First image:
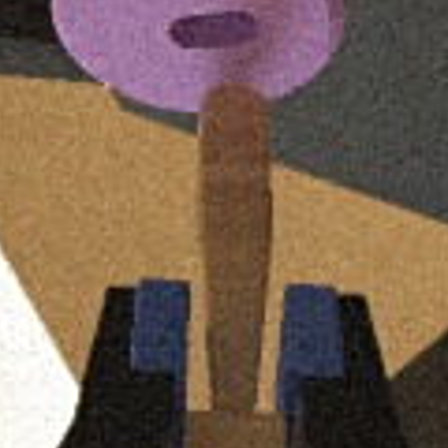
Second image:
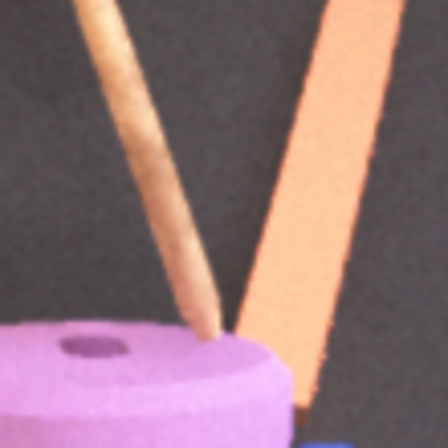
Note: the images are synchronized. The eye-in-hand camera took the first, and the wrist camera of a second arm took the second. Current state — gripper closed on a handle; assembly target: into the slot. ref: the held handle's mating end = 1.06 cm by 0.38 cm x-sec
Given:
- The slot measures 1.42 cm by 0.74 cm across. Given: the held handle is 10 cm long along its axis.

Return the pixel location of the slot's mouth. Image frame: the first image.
[214, 30]
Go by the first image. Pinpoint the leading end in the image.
[233, 90]
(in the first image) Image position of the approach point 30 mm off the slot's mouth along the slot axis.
[205, 188]
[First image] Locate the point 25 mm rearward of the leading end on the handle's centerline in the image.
[233, 177]
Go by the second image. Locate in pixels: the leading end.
[210, 337]
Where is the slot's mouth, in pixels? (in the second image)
[94, 346]
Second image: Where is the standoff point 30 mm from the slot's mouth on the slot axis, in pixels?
[92, 73]
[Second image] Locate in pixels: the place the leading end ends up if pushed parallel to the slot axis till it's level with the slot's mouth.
[210, 343]
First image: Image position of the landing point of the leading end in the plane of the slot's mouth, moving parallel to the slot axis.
[233, 86]
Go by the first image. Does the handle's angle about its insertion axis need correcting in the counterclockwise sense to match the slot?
Yes.
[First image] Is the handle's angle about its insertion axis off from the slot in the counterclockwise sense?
No.
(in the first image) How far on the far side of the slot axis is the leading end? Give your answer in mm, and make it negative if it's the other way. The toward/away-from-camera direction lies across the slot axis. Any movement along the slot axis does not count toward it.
12.7
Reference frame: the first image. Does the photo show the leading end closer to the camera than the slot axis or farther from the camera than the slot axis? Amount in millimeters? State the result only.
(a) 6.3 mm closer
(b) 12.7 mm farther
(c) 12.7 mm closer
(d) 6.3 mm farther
b
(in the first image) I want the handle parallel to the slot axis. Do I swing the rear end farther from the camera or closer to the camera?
Farther
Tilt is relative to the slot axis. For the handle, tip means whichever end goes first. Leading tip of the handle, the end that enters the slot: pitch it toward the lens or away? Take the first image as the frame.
Toward the lens
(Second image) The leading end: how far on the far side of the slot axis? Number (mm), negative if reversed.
2.2
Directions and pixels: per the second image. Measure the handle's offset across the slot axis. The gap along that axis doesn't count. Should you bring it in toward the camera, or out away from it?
In toward the camera
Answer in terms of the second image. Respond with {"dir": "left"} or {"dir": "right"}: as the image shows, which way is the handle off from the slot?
{"dir": "right"}
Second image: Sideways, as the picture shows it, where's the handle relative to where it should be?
Too far right
